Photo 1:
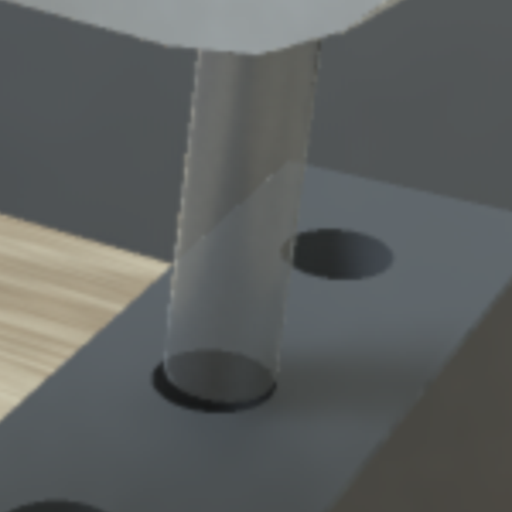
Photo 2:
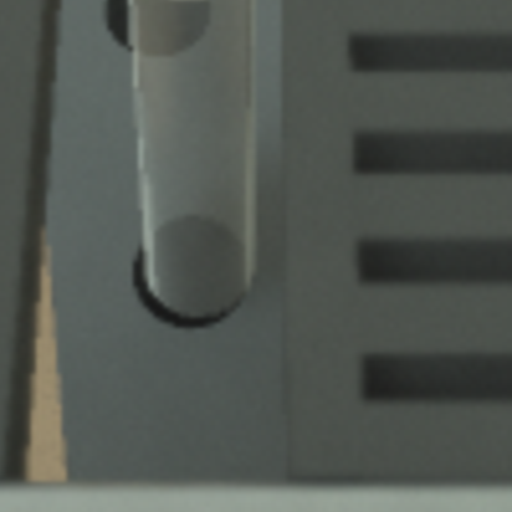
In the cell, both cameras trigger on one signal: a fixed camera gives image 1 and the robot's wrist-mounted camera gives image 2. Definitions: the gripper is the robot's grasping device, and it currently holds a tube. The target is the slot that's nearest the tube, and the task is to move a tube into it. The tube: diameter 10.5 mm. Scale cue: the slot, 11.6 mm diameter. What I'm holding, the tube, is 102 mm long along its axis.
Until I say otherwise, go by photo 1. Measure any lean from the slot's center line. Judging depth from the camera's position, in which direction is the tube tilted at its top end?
Away from the camera's position
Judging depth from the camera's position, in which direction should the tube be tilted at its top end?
Toward the camera's position
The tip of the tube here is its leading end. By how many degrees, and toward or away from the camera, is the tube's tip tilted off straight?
5.2 degrees, toward the camera.
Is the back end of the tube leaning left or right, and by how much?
Right, 3.6°
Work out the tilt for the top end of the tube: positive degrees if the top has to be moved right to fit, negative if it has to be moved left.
-3.6°
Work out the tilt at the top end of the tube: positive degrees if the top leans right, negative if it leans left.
+3.6°
